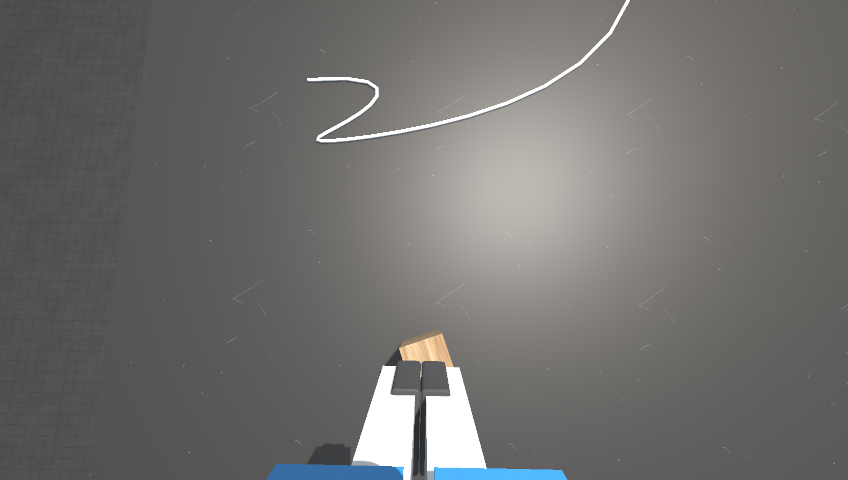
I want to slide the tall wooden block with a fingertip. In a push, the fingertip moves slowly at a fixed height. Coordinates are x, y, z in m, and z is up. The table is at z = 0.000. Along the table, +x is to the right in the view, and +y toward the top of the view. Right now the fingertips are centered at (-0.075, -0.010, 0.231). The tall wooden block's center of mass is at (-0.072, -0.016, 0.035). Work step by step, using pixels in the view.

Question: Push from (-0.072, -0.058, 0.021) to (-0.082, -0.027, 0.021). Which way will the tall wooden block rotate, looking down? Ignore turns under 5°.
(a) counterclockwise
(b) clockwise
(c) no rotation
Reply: Center of mass: (425, 352)
Path: (425, 405) to (412, 365)
Looking along the push, its line passes 0.013 m left of the center of mass.
Pushing on the left turns it clockwise.
Answer: b
